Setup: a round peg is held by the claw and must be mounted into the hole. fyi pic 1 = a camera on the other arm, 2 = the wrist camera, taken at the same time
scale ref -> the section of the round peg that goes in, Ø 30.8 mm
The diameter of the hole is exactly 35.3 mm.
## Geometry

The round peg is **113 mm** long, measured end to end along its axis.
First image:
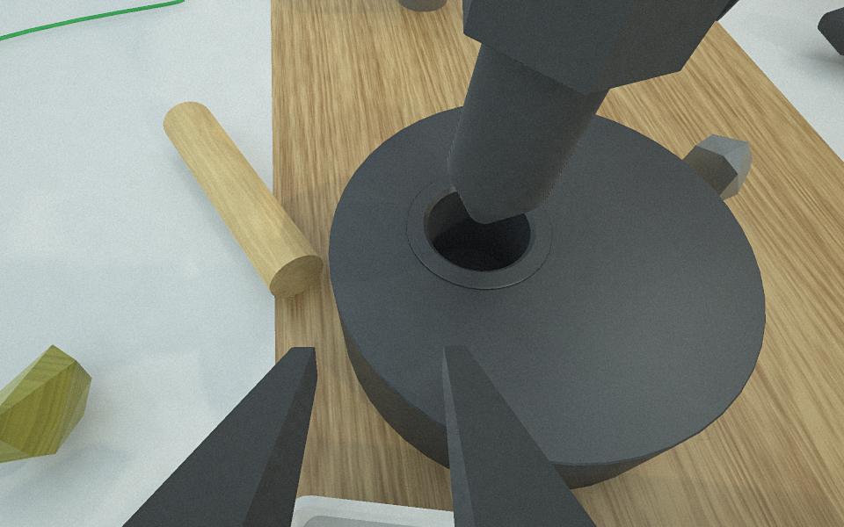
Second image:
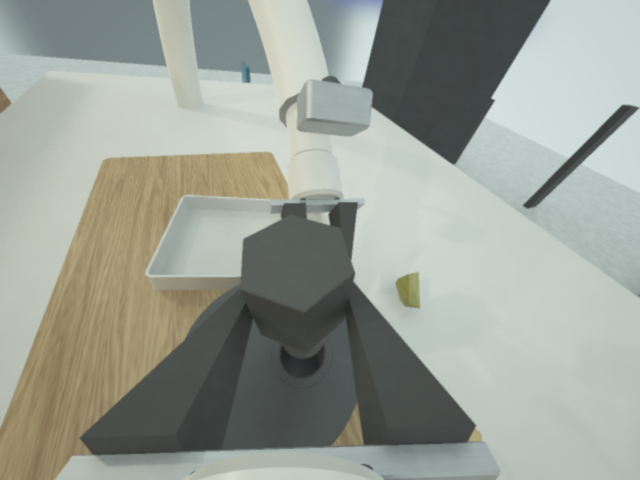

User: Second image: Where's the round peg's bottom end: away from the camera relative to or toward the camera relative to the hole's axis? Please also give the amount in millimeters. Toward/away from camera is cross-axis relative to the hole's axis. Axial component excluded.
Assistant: Away, 2.6 mm
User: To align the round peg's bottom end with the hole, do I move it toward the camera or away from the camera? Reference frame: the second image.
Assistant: Toward
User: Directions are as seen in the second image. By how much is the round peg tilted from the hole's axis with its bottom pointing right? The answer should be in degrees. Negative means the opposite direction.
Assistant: 7
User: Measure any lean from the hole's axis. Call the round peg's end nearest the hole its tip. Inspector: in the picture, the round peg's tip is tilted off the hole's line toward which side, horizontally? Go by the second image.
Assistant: Right
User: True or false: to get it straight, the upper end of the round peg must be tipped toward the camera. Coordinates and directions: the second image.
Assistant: False
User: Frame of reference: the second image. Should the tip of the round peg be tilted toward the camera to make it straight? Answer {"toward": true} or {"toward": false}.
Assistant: {"toward": true}
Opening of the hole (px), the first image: (479, 224)
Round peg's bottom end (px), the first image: (482, 212)
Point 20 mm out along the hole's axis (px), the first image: (488, 184)
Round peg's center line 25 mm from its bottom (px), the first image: (506, 156)
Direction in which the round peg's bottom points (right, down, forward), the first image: [-0.16, 0.55, 0.82]
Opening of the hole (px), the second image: (302, 351)
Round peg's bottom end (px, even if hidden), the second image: (303, 343)
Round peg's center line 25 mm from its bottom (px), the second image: (302, 332)
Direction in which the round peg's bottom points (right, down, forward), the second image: [-0.02, 0.67, 0.74]
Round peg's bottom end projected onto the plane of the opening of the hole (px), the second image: (302, 348)
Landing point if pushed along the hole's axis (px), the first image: (478, 230)
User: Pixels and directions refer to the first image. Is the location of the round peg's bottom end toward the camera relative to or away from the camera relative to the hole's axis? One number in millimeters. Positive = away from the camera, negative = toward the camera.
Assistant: -2.6
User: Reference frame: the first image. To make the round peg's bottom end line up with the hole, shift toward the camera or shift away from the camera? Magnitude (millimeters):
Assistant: Away, 2.6 mm
